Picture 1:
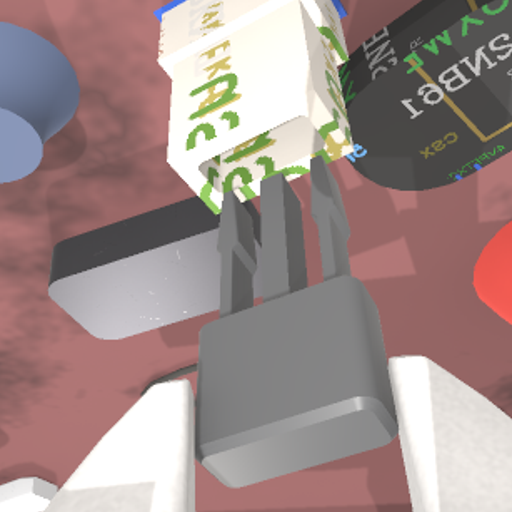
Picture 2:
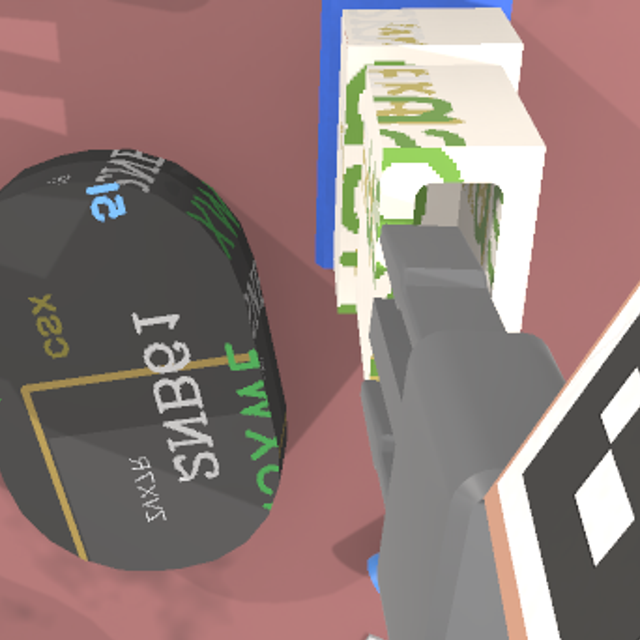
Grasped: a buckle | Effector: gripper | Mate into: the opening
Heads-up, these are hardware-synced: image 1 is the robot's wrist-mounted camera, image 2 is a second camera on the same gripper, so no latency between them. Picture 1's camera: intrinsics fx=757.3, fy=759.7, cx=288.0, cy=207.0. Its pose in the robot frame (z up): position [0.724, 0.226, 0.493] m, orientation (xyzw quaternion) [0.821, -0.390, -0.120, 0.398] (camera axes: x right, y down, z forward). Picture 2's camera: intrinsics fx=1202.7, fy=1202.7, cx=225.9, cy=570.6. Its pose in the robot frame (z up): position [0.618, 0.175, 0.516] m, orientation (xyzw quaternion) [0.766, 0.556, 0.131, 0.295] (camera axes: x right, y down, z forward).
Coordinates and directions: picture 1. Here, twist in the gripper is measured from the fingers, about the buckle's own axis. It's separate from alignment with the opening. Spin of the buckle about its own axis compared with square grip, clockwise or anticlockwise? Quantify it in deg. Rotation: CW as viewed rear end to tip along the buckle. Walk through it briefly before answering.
Across its tip, its midline runs from x=232, y=208 to x=330, y=170
Square in the fingers, that would run from x=226, y=194 to x=334, y=185
So it's rolled about 22° anticlockwise
Answer: anticlockwise, 22°
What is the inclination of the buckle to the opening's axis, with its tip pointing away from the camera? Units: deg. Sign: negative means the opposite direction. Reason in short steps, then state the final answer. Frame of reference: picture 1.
If it were straight, the buckle would be seen about 43° from end-on
It's seen about 40° from end-on
Its rear end leans 43 - 40 = 3° nearer to the camera, so its tip points further from the camera
Answer: 3
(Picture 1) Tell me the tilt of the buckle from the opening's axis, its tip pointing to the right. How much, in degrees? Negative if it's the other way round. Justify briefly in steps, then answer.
Tip at x=280, y=189
30 mm back along its center line: x=289, y=342
If it were straight, that would be at x=295, y=349
The difference has a component of 5.5 px to the left
At about 7.81 px/mm, that's 5.5 / 7.81 = 0.7 mm
Its rear end leans asin(0.7 / 30) = 1° that way, so its tip points to the right
Answer: 1
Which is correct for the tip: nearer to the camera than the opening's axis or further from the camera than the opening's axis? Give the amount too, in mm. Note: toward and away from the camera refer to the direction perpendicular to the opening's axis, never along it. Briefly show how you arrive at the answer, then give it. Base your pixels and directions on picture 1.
Picture 1: tip at x=280, y=189, opening at x=261, y=156
Picture 2: tip at x=408, y=316, opening at x=450, y=288
Let g be the gap along the axis, d the offset away from picture 1's camera, and s the offset to the right in picture 1
s ≈ 2.6 mm
In picture 1 it looks 5.5 mm out along the axis: 0.65 g + 0.76 d - 0.01 s = 5.5
In picture 2 it looks 1.3 mm out along the axis: 0.42 g - 0.64 d + 0.64 s = 1.3
Solving: g = 4.4 mm, d = 3.5 mm
Answer: further, 3.5 mm
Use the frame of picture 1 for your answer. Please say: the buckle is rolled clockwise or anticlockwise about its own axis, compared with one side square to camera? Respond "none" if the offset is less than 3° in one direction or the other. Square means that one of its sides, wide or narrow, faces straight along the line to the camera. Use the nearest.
anticlockwise
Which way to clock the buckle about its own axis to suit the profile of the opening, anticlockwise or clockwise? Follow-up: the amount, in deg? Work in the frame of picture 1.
anticlockwise, 4°
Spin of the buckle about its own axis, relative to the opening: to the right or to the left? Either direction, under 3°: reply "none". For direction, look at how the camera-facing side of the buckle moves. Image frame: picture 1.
right
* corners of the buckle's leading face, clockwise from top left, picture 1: x=221, y=194, x=321, y=154, x=338, y=185, x=242, y=223
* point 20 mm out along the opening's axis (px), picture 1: x=267, y=249
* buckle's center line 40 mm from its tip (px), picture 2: x=493, y=584
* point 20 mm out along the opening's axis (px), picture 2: x=477, y=391
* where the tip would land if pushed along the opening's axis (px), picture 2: x=404, y=295
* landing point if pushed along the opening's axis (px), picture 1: x=278, y=171
